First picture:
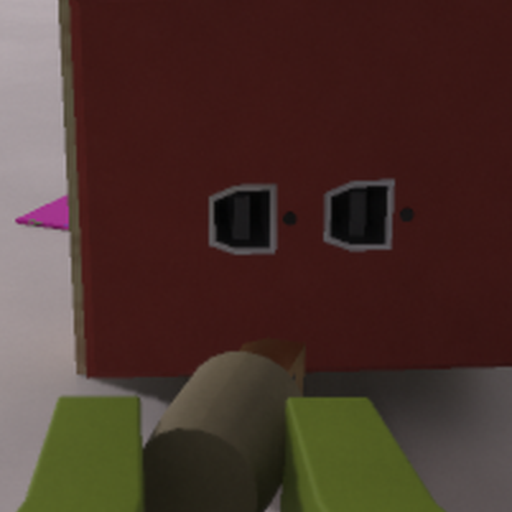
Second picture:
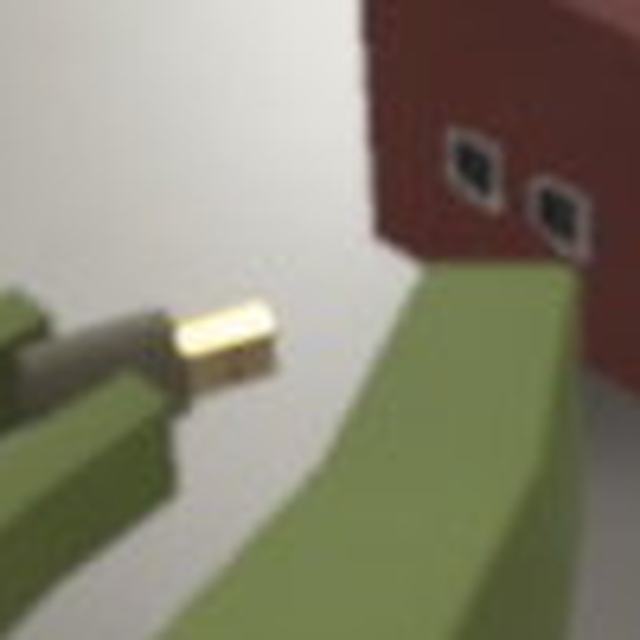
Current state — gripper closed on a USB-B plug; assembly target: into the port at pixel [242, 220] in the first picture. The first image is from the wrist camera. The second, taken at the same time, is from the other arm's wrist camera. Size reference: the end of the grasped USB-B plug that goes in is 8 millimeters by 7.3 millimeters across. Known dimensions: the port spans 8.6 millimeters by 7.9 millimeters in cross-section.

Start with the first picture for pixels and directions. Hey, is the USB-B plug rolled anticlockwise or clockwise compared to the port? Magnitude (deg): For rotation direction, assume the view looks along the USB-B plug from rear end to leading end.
2° clockwise
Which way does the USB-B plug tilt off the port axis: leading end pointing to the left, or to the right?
right
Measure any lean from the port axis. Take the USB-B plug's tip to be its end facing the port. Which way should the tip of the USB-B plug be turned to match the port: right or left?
Left
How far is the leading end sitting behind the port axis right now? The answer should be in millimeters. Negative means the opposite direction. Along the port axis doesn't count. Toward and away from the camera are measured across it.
6.6
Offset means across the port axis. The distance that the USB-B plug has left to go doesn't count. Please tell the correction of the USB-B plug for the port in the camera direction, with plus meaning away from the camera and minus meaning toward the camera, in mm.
-6.6 mm
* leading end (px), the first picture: (273, 369)
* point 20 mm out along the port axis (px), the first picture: (255, 265)
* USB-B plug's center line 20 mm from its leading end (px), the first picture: (226, 444)
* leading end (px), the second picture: (266, 333)
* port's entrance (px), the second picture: (472, 166)
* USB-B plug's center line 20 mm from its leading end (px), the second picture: (115, 379)
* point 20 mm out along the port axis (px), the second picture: (364, 230)
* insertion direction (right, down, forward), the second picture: [0.67, -0.41, 0.62]
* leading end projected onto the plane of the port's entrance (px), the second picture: (476, 208)
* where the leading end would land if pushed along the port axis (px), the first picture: (244, 264)
